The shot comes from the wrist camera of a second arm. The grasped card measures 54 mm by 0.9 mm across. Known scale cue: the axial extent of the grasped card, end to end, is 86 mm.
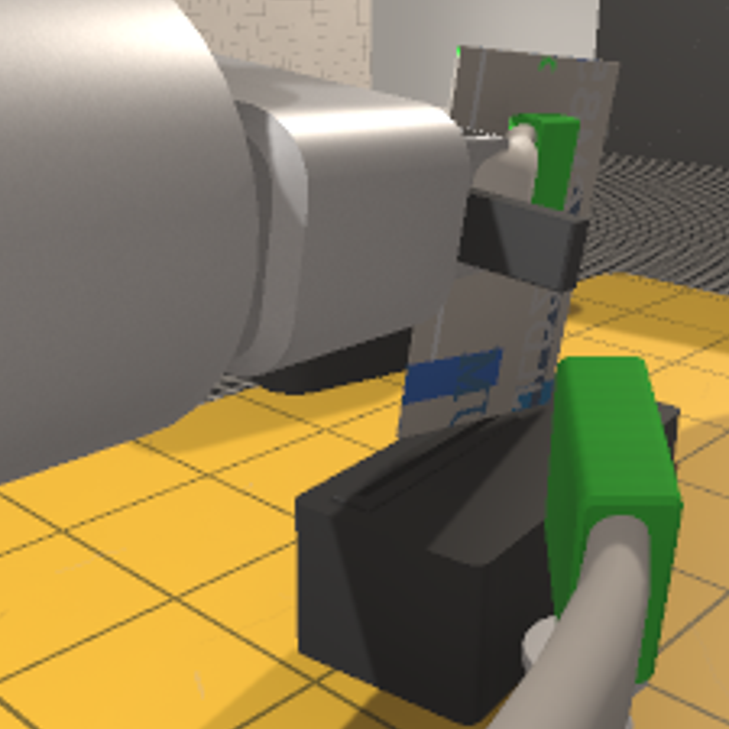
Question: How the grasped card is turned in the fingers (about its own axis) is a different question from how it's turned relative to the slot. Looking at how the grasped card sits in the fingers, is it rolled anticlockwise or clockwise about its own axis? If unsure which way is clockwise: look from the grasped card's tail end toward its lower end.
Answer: clockwise
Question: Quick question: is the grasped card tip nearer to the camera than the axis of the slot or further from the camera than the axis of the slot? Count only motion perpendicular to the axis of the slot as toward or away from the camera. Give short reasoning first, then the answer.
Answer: Lower end at [477, 419], slot at [433, 452]
Gap along the axis ≈ 2.6 mm
Pushed straight in, it lands at [477, 429]
Its miss has a component of 24.5 px further from the camera
Scale that way ≈ 1.68 px/mm
Offset = 24.5 / 1.68 = 14.6 mm
Final answer: further
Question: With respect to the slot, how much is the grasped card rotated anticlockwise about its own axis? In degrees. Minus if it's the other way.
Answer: -12
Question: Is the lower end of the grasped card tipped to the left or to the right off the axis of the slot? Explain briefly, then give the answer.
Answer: Lower end at [477, 419]
50 mm back along its center line: [515, 218]
If it were straight, that would be at [488, 215]
The difference has a component of 27.2 px to the right
At about 4.41 px/mm, that's 27.2 / 4.41 = 6.2 mm
Its tail end leans asin(6.2 / 50) = 7° that way, so its lower end points to the left
Final answer: left
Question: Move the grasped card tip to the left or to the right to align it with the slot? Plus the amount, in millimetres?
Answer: left, 10.3 mm
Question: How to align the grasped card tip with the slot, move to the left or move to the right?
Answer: left
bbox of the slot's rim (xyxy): [355, 414, 498, 496]
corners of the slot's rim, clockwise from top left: [355, 493], [489, 414], [498, 417], [365, 496]
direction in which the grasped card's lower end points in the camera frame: [-0.16, 0.92, 0.36]
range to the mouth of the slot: 25.7 cm
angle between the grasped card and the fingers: 90°
